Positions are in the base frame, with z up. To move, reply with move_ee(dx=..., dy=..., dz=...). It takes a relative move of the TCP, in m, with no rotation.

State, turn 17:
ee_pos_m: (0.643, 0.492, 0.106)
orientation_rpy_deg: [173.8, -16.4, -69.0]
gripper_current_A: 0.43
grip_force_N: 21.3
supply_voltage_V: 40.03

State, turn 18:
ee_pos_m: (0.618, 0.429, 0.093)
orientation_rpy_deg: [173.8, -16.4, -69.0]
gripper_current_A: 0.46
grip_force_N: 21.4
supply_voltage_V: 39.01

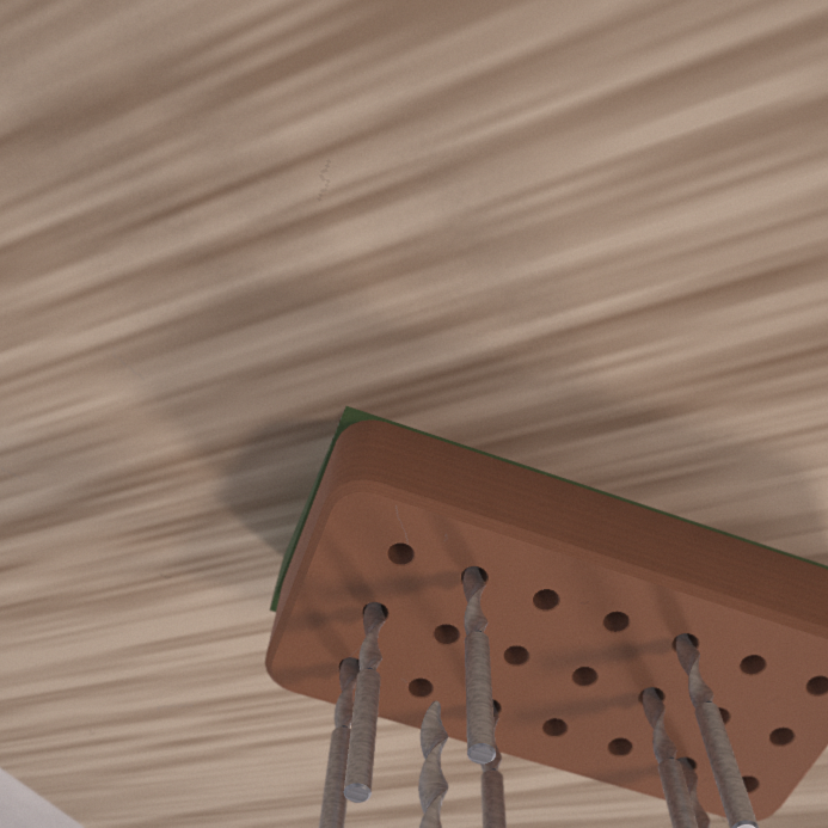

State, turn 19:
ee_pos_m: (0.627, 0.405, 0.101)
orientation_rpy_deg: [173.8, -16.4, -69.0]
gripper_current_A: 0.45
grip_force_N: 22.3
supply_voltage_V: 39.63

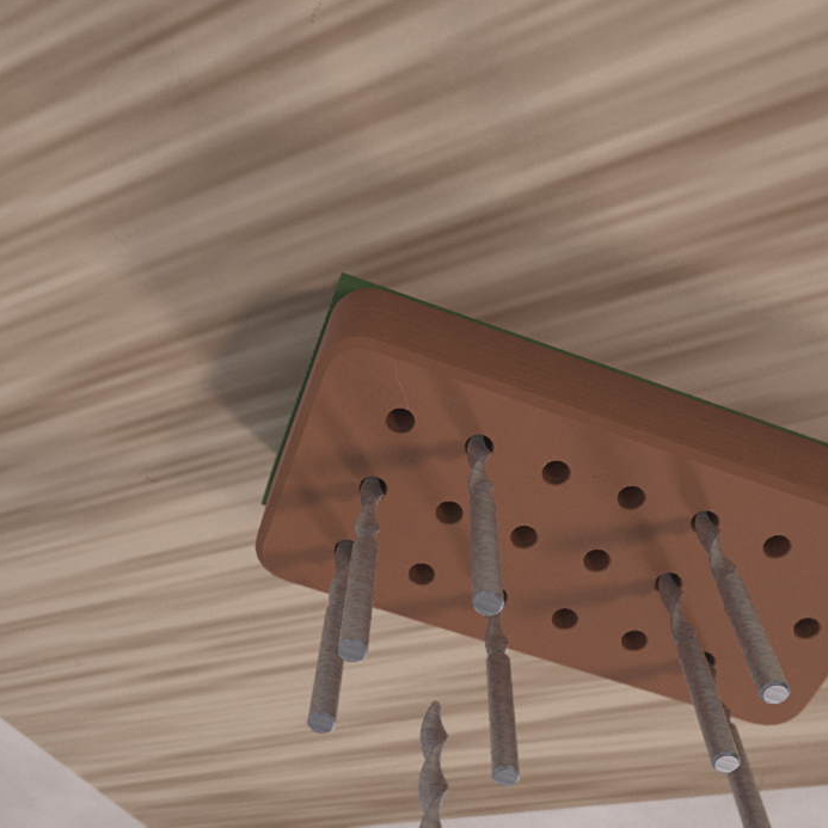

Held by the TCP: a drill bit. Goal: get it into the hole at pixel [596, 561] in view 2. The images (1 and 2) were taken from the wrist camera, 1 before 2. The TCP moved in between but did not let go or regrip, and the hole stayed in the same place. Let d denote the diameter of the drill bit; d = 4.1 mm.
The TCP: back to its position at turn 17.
move_ee(dx=0.016, dy=0.087, dz=0.005)
